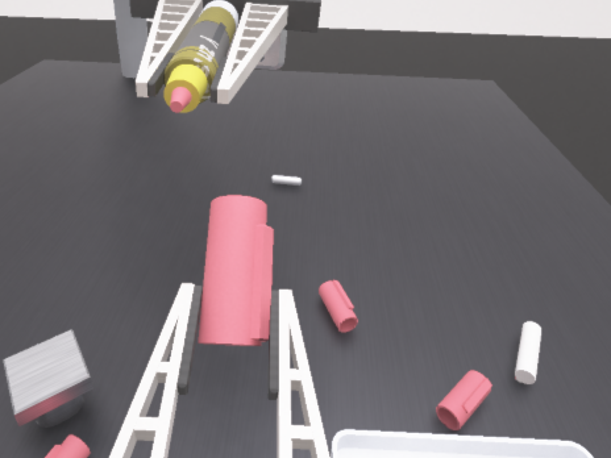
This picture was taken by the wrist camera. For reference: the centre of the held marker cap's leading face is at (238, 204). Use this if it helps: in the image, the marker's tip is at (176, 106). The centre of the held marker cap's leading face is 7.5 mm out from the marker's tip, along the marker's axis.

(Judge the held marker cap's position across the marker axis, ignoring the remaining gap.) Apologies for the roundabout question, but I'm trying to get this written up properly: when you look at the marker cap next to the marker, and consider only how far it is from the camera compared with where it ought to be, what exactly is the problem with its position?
It's too far from the camera
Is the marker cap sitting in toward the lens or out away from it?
out
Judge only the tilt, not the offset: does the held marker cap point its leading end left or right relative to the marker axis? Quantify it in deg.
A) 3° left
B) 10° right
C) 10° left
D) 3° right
C
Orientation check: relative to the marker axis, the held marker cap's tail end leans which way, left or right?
right
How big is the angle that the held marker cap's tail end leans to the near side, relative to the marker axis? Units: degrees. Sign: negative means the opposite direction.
-32
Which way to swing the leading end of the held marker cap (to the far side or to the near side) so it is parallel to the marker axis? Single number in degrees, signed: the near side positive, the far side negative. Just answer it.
-32
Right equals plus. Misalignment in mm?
23.6 mm
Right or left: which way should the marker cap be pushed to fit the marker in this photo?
It should be pushed to the left.
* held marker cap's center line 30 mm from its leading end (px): (231, 318)
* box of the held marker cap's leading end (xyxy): [211, 195, 266, 212]
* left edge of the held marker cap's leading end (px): (211, 201)
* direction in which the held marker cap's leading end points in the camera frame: [0.04, -0.91, 0.41]
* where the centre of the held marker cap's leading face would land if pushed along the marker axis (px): (241, 188)
